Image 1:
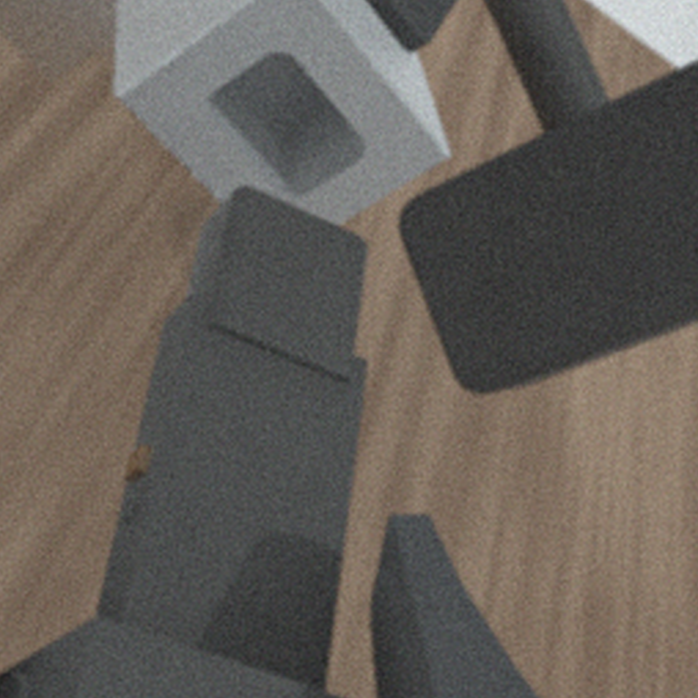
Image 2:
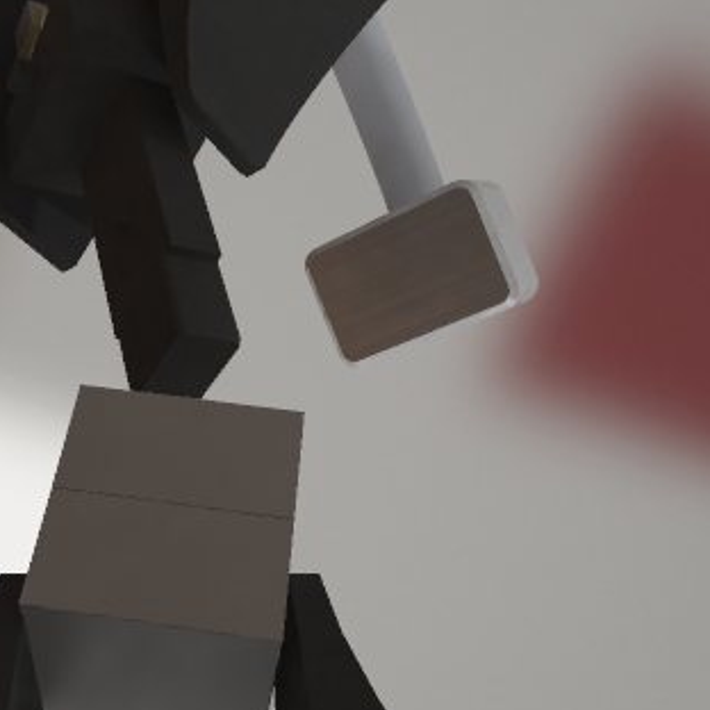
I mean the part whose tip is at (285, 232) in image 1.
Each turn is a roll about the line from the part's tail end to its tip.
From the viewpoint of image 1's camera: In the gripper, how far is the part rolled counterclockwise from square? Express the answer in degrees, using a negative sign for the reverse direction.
-25
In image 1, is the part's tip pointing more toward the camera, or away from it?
Away
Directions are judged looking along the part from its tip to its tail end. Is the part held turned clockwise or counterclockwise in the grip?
Counterclockwise
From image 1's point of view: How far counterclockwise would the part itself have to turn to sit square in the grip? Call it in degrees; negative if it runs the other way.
25
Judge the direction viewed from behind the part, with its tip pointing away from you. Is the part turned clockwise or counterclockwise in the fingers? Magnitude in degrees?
Clockwise, 25°
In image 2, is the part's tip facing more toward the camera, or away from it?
Toward
